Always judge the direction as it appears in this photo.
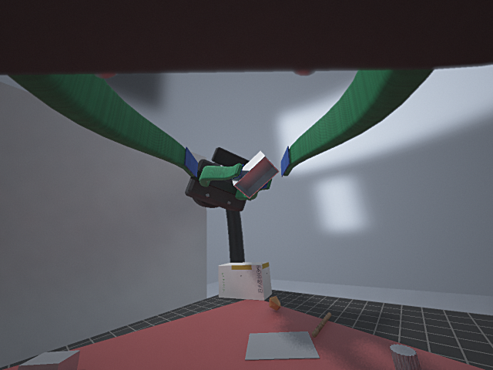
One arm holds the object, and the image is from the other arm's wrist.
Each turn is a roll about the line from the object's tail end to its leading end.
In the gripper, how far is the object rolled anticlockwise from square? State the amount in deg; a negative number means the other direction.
-19

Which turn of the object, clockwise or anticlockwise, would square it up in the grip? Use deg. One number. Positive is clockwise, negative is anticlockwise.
-19
